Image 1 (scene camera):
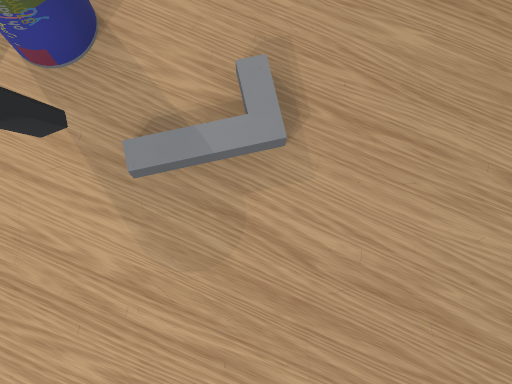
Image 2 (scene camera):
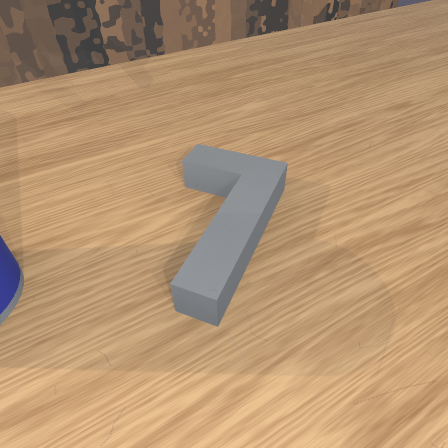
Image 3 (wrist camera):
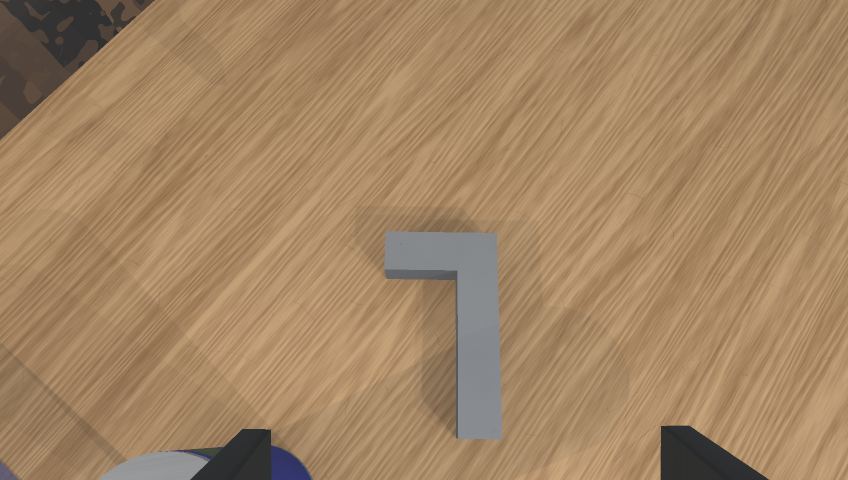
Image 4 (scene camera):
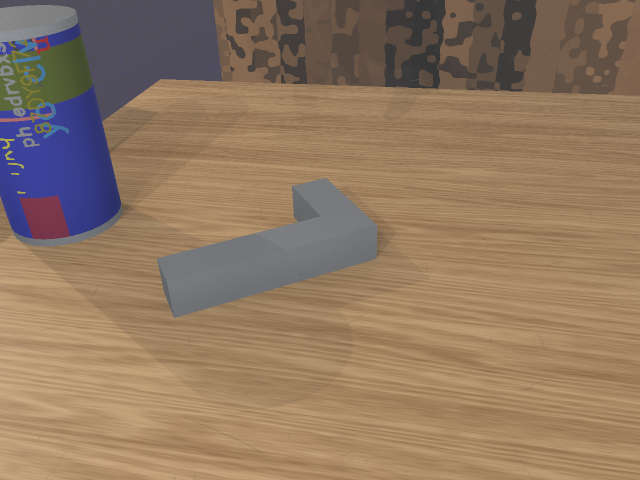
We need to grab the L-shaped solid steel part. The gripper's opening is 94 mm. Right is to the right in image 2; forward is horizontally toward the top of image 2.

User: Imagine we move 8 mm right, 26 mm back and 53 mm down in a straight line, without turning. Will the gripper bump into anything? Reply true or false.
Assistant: false
